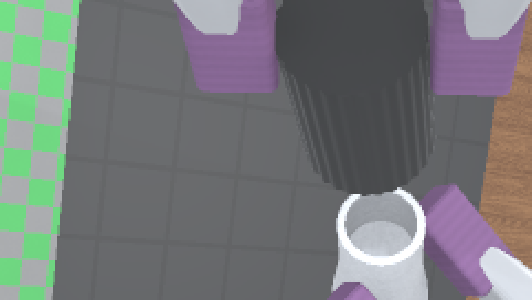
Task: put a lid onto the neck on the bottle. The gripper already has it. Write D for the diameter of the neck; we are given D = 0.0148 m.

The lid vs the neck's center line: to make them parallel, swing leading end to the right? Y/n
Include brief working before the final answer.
Leading end at (369, 136)
20 mm back along its center line: (355, 58)
If it were straight, that would be at (368, 58)
The difference has a component of 12.9 px to the left
At about 8.0 px/mm, that's 12.9 / 8.0 = 1.6 mm
Its tail end leans asin(1.6 / 20) = 5° that way, so its leading end points to the right
Final answer: no

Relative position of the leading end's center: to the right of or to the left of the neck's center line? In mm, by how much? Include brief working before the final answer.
Leading end at (369, 136), neck at (381, 223)
Gap along the axis ≈ 28.5 mm
Pushed straight on, it lands at (369, 220)
Its miss has a component of 11.2 px to the left
Scale that way ≈ 6.04 px/mm
Offset = 11.2 / 6.04 = 1.9 mm
Final answer: left, 1.9 mm

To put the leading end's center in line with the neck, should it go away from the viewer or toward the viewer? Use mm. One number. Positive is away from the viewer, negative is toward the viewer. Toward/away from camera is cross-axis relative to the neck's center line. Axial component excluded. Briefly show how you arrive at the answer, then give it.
Leading end at (369, 136), neck at (381, 223)
Gap along the axis ≈ 28.5 mm
Pushed straight on, it lands at (369, 220)
Its miss has a component of 3.0 px away from the viewer
Scale that way ≈ 5.51 px/mm
Offset = 3.0 / 5.51 = 0.5 mm
Final answer: -0.5

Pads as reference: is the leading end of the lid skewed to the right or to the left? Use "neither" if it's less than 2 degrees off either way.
right

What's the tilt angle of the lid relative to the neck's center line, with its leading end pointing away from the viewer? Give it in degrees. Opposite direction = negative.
0
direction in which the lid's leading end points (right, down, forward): [0.04, 0.33, 0.94]
